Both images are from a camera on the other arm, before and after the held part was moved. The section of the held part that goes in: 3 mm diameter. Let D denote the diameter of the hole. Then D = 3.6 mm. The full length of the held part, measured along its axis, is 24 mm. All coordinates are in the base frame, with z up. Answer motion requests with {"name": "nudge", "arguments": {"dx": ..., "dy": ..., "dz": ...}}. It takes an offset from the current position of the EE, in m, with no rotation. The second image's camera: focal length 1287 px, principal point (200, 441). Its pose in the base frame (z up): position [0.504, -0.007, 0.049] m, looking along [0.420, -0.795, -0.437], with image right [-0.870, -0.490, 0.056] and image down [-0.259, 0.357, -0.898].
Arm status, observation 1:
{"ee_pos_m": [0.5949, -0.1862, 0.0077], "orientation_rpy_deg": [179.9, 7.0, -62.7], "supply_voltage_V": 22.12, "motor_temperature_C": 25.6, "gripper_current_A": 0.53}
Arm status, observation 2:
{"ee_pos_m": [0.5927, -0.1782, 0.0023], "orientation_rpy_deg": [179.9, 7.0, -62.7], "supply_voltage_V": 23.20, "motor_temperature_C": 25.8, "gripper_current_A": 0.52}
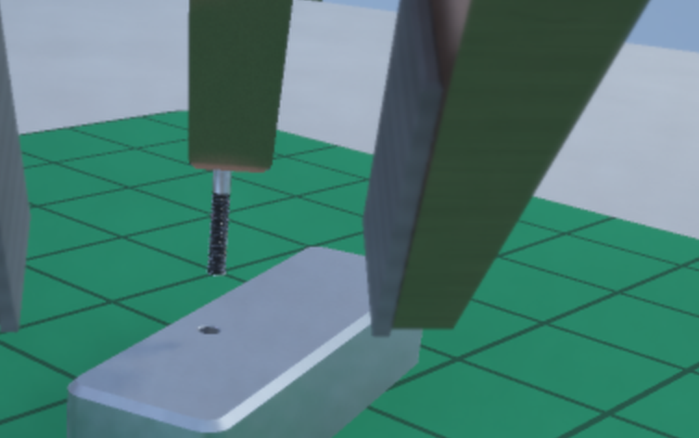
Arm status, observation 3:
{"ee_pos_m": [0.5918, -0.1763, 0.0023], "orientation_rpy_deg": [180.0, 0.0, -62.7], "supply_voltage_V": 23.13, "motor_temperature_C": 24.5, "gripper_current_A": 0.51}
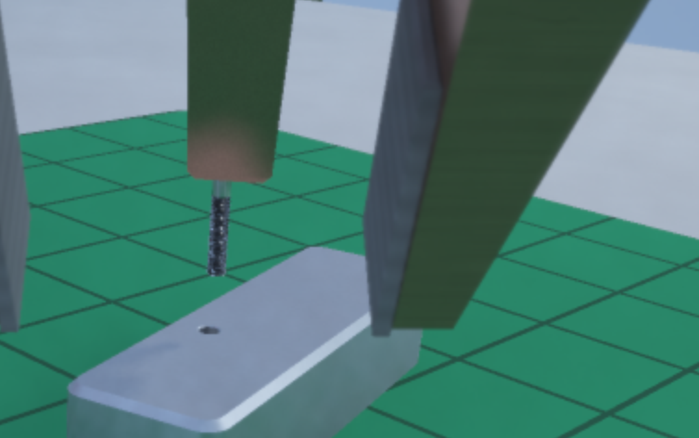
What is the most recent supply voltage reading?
23.13 V
